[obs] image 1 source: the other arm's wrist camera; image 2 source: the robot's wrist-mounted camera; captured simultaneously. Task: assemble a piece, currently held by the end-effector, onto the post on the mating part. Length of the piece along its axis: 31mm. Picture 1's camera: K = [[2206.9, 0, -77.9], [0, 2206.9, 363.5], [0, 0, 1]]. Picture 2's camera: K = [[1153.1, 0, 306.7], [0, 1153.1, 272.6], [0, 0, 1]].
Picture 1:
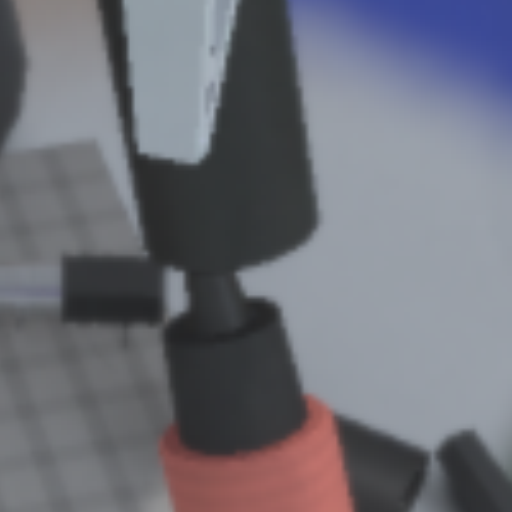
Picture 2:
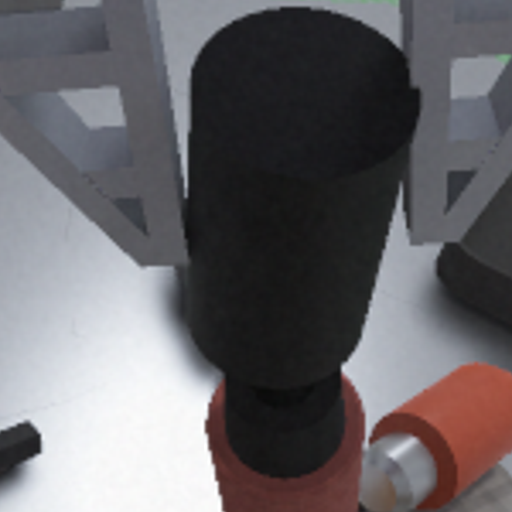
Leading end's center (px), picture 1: [231, 232]
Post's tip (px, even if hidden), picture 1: [204, 249]
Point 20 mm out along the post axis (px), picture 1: [160, 54]
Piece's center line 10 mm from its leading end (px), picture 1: [215, 139]
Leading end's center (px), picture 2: [275, 311]
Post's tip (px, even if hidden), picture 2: [280, 344]
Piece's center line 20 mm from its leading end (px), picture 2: [293, 179]
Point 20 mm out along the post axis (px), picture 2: [273, 235]
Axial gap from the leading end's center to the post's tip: 0.0013 m
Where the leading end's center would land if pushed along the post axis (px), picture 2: [276, 317]
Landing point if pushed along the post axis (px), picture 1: [233, 244]
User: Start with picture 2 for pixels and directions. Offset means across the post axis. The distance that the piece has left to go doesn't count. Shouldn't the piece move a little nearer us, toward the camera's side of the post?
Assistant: Yes
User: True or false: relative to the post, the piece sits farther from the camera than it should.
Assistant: True
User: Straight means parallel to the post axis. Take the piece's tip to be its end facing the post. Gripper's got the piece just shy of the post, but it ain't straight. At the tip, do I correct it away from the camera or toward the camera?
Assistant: Away
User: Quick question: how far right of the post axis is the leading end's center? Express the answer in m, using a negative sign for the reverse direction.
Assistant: -0.0002
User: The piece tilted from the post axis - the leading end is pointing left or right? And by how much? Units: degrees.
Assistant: 6.3° left
